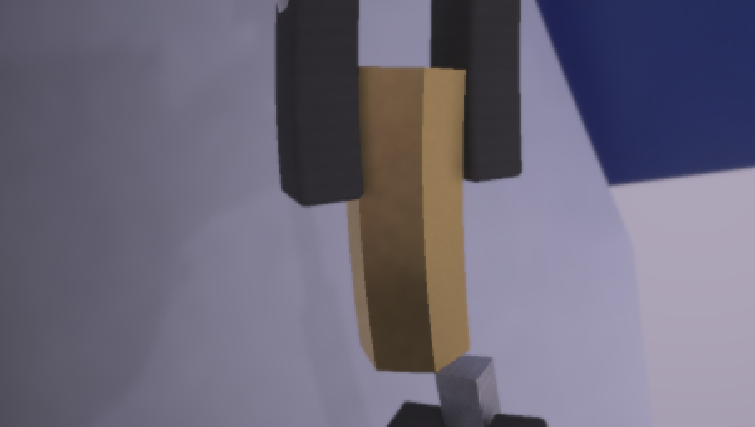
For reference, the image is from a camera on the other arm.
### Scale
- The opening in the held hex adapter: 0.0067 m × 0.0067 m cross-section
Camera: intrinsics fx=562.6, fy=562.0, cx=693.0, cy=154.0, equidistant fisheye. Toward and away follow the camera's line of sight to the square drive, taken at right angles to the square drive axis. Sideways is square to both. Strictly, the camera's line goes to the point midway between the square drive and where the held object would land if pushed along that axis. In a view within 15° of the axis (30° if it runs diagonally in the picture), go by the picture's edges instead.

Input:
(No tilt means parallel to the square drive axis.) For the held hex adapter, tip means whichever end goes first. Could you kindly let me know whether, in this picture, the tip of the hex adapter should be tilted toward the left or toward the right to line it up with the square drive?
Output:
The tip should be tilted toward the right.

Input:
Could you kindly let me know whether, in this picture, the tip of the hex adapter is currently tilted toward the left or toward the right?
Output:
The tip is tilted toward the left.

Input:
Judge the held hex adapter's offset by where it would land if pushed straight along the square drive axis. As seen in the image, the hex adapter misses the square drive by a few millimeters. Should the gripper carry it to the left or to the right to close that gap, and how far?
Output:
To the right, 6.2 mm

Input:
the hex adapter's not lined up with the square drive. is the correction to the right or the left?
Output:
to the right

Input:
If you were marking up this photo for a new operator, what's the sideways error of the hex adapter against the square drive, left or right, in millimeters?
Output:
Left, 6.2 mm

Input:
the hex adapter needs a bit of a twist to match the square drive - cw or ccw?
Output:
ccw

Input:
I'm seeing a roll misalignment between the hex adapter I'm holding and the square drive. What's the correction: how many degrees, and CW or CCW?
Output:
13° CCW
